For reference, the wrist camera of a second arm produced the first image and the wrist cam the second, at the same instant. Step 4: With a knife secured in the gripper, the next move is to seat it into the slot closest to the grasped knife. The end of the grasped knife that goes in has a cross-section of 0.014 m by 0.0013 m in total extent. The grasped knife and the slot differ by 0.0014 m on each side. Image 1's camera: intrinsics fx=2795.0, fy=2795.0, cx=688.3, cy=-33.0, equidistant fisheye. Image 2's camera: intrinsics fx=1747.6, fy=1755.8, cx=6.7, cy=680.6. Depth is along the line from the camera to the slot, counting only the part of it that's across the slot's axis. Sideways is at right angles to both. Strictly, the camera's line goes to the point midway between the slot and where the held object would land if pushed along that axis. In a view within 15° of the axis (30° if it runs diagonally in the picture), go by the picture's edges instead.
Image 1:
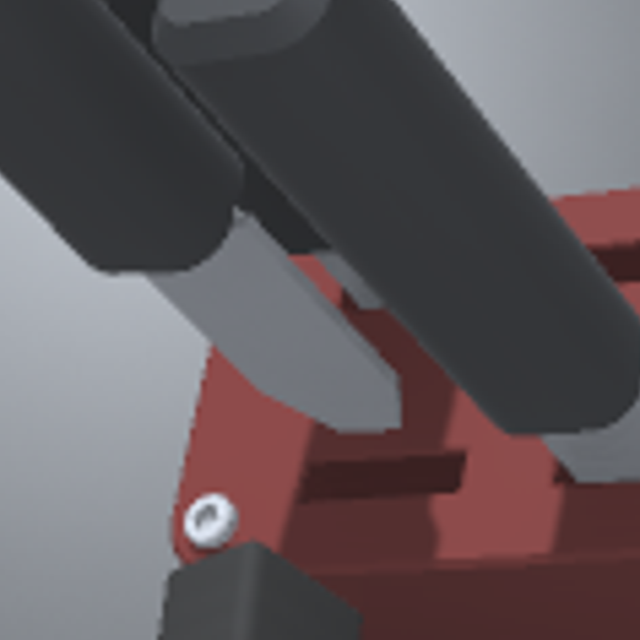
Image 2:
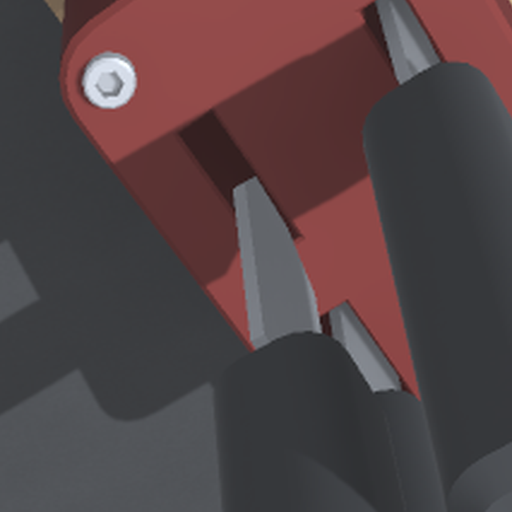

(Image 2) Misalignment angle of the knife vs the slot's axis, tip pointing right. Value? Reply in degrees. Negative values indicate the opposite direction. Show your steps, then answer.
Tip at (269, 204)
30 mm back along its center line: (293, 366)
If it were straight, that would be at (290, 367)
The difference has a component of 2.9 px right
At about 11.78 px/mm, that's 2.9 / 11.78 = 0.2 mm
Its rear end leans asin(0.2 / 30) = 0° that way
=> 0
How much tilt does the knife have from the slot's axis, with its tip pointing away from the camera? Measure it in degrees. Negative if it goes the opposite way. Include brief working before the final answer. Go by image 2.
If it were straight, the knife would be seen about 27° from end-on
It's seen about 27° from end-on
Its rear end leans 27 - 27 = 0°
=> 0
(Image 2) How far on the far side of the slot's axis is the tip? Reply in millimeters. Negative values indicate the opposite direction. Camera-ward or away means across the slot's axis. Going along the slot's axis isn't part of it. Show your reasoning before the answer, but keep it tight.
Image 2: tip at (269, 204), slot at (240, 187)
Image 1: tip at (369, 427), slot at (380, 475)
Let g be the gap along the axis, d the offset away from image 2's camera, and s the offset to the right in image 2
s ≈ 2.6 mm
In image 2 it looks 2.0 mm out along the axis: 0.45 g + 0.89 d - 0.01 s = 2.0
In image 1 it looks 3.8 mm out along the axis: 0.63 g - 0.75 d + 0.21 s = 3.8
Solving: g = 4.9 mm, d = -0.2 mm
=> -0.2
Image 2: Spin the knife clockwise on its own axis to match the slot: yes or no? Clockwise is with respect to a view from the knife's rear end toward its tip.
no
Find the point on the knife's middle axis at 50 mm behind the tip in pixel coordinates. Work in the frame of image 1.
(82, 124)
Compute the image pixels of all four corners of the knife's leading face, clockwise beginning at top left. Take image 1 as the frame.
(339, 424), (401, 423), (400, 429), (338, 430)
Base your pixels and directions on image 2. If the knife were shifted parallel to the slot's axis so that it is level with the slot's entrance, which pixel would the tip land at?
(266, 181)
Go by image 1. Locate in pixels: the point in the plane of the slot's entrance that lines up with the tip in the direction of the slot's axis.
(393, 451)
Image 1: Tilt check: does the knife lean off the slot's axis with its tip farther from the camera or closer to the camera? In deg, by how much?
0°
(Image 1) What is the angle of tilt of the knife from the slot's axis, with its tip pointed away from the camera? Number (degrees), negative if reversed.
0
